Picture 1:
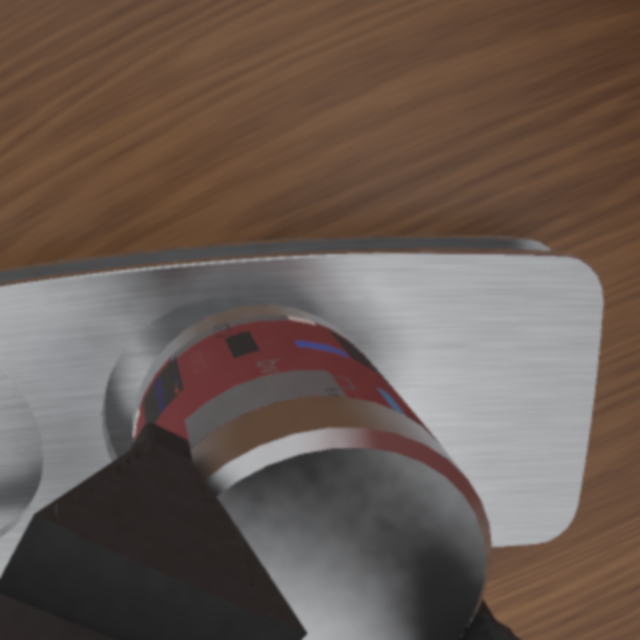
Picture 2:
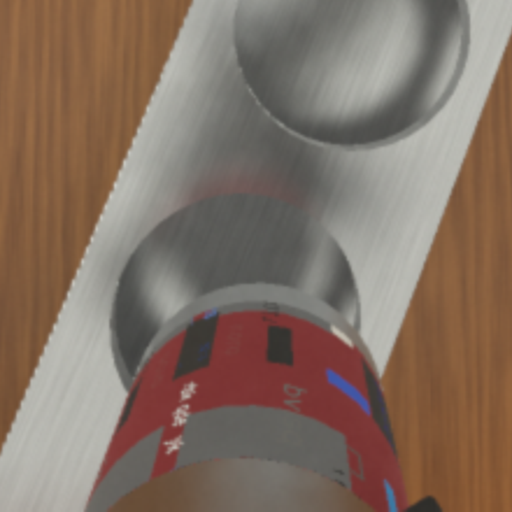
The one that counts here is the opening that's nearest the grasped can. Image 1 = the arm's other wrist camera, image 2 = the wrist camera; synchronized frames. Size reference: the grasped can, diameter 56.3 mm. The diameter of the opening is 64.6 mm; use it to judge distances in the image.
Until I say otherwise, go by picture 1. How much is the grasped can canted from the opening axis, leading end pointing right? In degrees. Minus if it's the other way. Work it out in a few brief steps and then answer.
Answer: Leading end at [257, 423]
50 mm back along its center line: [307, 548]
If it were straight, that would be at [281, 536]
The difference has a component of 24.2 px right
At about 5.97 px/mm, that's 24.2 / 5.97 = 4.1 mm
Its rear end leans asin(4.1 / 50) = 5° that way, so its leading end points left
So: -5
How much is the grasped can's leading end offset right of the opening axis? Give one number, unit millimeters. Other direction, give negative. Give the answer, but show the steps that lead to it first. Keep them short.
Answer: Leading end at [257, 423], opening at [229, 422]
Gap along the axis ≈ 20.3 mm
Pushed straight in, it lands at [251, 393]
Its miss has a component of 26.7 px right
Scale that way ≈ 3.97 px/mm
Offset = 26.7 / 3.97 = 6.7 mm
So: 6.7
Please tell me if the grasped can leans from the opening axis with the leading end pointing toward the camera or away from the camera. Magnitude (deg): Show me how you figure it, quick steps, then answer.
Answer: Leading end at [257, 423]
50 mm back along its center line: [307, 548]
If it were straight, that would be at [281, 536]
The difference has a component of 17.0 px away from the camera
At about 5.15 px/mm, that's 17.0 / 5.15 = 3.3 mm
Its rear end leans asin(3.3 / 50) = 4° that way, so its leading end points toward the camera
So: 4° toward
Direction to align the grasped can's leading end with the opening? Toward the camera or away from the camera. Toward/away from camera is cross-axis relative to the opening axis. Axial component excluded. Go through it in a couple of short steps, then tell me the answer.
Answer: Picture 1: leading end at [257, 423], opening at [229, 422]
Picture 2: leading end at [258, 403], opening at [237, 320]
Let g be the gap along the axis, d the offset away from picture 1's camera, and s the offset to the right in picture 1
s ≈ 6.7 mm
In picture 1 it looks 0.9 mm out along the axis: 0.37 g + 0.93 d - 0.04 s = 0.9
In picture 2 it looks 16.5 mm out along the axis: 0.44 g - 0.28 d + 0.86 s = 16.5
Solving: g = 20.1 mm, d = -6.7 mm
So: away
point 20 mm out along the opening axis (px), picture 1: [233, 454]
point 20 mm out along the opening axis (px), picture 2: [238, 364]
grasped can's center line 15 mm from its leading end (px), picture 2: [254, 454]
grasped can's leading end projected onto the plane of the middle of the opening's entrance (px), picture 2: [254, 353]
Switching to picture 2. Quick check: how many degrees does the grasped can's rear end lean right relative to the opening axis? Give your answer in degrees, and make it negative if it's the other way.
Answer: -5
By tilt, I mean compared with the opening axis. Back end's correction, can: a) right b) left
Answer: a
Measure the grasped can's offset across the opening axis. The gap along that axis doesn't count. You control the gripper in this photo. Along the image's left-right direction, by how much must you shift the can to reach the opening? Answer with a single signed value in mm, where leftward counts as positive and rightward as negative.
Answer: +4.2 mm
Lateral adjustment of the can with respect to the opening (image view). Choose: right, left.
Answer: Left
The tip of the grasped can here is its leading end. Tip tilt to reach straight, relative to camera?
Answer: 3° away from the camera.
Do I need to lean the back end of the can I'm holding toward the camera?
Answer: Yes.
